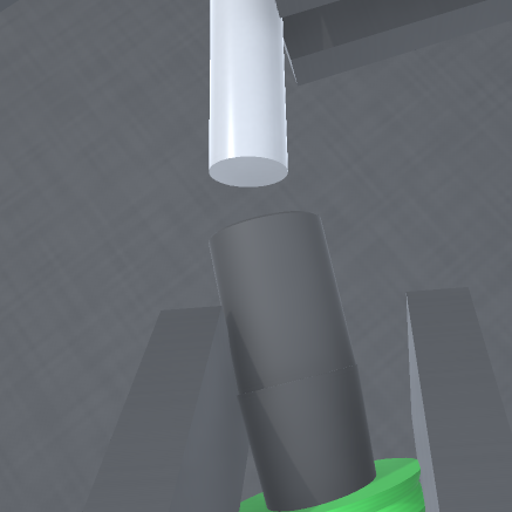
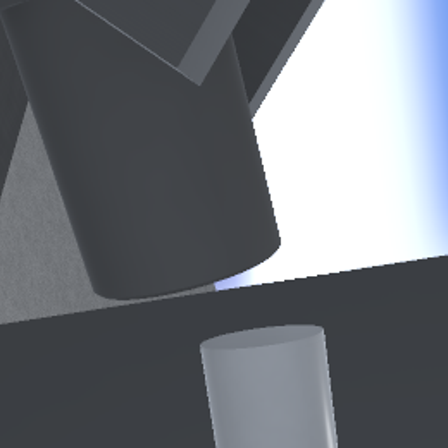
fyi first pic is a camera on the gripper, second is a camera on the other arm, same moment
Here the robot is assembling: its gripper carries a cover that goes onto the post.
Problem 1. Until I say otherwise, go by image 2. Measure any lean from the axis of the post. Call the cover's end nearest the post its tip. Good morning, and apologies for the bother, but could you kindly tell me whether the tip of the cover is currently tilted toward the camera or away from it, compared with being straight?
Away

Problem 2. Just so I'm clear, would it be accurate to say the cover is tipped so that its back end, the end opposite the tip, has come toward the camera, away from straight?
Yes

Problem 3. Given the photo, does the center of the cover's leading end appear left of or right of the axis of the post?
left

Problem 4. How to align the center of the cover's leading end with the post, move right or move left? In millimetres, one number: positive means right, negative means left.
4.8

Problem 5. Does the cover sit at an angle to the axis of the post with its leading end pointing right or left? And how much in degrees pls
6.7 degrees right
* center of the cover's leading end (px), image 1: (265, 229)
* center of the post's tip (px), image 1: (248, 172)
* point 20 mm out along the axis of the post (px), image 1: (250, 333)
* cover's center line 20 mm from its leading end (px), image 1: (299, 384)
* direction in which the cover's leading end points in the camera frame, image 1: [-0.24, -0.94, 0.23]
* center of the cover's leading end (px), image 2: (188, 267)
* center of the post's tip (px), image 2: (262, 336)
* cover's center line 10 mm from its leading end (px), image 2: (150, 132)
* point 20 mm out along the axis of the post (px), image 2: (224, 66)
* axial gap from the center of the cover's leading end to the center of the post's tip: 6.1 mm
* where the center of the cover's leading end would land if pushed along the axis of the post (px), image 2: (201, 345)
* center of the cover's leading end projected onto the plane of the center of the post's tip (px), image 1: (264, 185)

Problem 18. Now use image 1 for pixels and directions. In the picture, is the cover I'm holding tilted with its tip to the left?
Yes

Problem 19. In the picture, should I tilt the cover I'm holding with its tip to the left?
No

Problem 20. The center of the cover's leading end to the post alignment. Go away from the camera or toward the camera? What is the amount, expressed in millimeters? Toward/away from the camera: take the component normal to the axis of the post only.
4.4 mm toward

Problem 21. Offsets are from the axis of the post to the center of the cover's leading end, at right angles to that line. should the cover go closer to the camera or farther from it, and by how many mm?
closer to the camera, 4.4 mm
